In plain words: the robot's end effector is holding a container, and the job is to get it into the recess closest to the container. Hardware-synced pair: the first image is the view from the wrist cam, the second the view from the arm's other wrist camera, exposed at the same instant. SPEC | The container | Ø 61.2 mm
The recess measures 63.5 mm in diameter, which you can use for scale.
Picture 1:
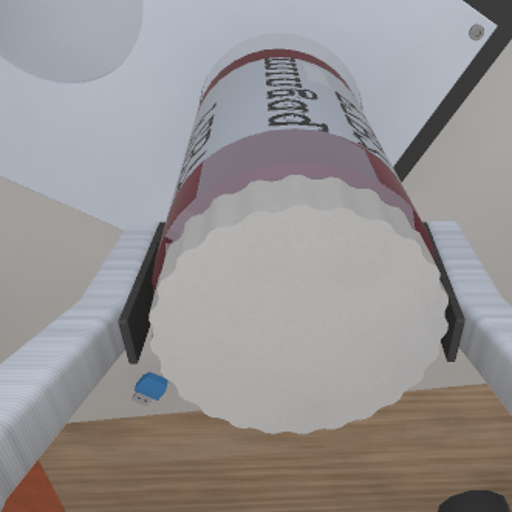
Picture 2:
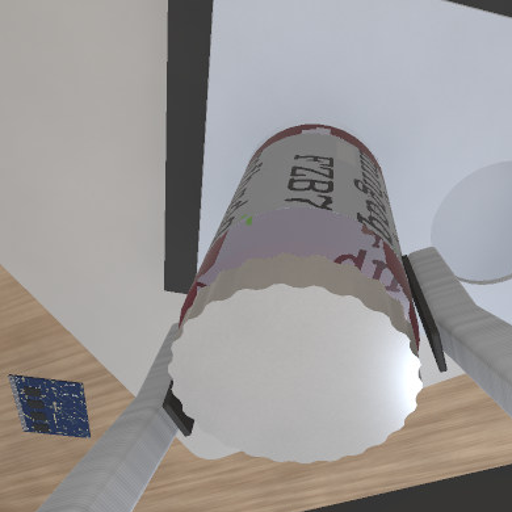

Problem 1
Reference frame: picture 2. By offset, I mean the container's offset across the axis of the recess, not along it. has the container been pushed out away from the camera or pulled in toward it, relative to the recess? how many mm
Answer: pulled in toward the camera, 2 mm

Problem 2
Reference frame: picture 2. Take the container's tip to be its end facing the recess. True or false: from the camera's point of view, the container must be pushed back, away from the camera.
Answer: True

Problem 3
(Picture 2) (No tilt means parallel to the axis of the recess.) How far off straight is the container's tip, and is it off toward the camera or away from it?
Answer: 2°, toward the camera

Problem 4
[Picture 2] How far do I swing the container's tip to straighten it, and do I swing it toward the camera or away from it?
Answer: 2°, away from the camera

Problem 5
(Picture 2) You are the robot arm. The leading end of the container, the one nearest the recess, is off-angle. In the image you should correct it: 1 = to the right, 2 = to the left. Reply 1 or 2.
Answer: 2

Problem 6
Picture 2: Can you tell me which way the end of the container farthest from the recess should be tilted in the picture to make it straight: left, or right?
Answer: Right
